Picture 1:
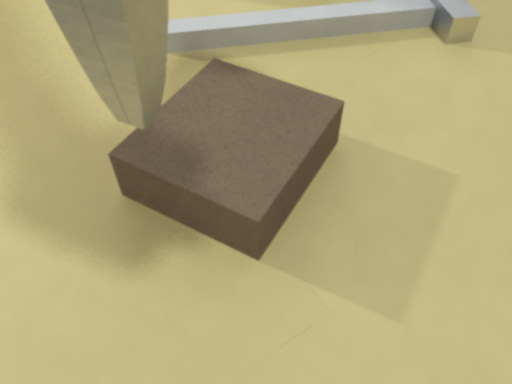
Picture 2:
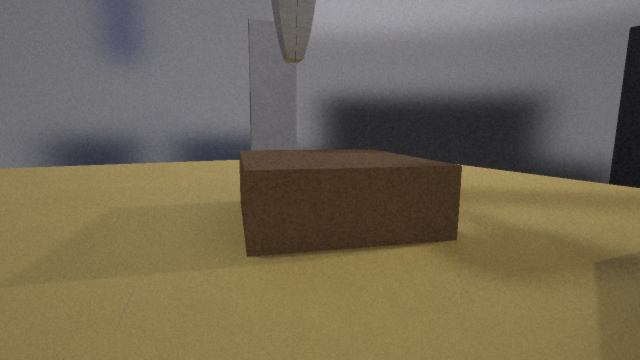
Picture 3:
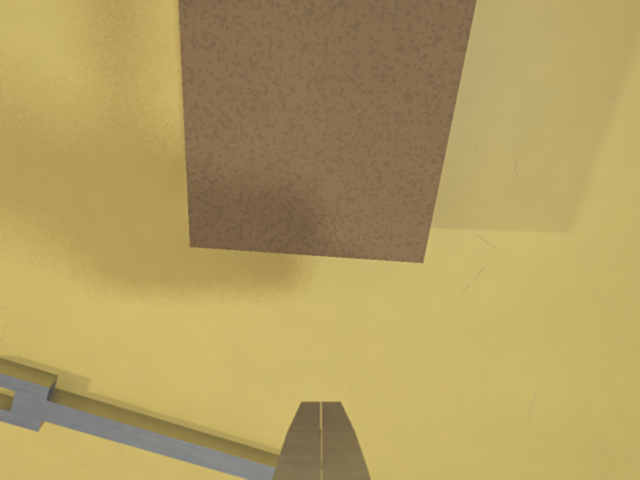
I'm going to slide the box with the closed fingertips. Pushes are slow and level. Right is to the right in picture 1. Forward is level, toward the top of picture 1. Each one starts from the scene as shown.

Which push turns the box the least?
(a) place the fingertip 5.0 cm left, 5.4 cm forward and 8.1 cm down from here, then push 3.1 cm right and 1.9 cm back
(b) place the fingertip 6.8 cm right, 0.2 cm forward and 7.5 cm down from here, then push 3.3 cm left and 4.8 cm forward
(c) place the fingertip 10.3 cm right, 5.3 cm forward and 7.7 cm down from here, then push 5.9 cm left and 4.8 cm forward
(b)

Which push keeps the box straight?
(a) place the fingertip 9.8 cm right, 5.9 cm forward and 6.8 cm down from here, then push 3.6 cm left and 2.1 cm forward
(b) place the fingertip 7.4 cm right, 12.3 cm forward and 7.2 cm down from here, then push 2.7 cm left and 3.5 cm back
(b)
